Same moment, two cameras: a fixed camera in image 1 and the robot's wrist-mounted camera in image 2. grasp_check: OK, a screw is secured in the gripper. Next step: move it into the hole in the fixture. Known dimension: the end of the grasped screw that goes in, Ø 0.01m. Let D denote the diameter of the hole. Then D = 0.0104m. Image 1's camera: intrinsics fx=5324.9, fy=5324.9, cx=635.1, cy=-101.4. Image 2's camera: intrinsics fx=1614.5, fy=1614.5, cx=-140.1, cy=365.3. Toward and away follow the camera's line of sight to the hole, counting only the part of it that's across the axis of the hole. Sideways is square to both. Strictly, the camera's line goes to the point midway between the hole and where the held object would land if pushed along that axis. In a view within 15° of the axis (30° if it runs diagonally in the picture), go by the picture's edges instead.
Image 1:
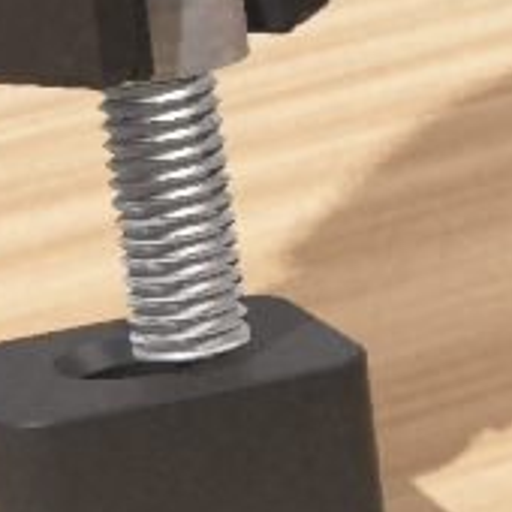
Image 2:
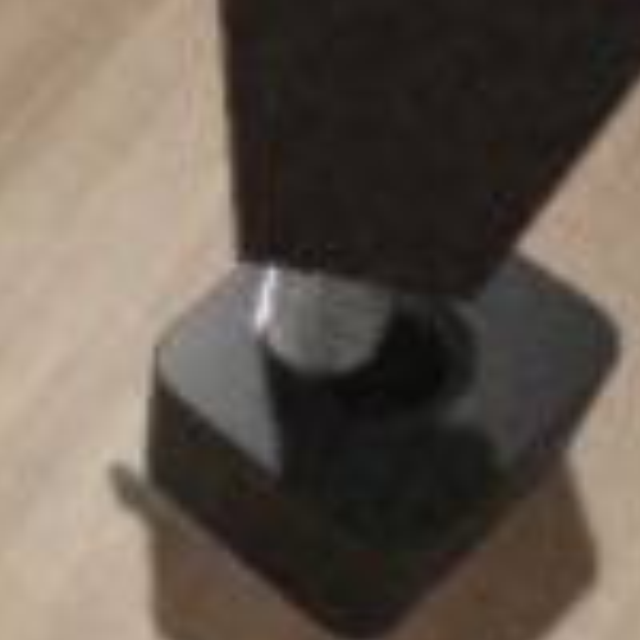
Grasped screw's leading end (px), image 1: [192, 348]
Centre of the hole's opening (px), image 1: [137, 355]
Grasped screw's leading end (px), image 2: [318, 327]
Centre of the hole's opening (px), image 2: [391, 348]
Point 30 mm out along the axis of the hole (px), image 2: [470, 115]
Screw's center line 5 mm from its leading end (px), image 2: [328, 294]
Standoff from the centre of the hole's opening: 1.1 mm
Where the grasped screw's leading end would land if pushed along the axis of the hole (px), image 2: [316, 334]
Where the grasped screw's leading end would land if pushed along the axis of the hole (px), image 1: [193, 361]
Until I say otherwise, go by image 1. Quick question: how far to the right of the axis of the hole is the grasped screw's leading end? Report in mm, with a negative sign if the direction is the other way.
+4.5
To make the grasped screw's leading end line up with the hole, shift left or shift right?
Left
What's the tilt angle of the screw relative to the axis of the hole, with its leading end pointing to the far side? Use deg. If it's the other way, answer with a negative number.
0
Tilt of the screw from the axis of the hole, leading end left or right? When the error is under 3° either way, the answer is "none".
none
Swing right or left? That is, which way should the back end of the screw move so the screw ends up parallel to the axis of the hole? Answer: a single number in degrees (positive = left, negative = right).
-1
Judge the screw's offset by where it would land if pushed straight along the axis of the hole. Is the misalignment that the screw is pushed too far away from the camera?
No
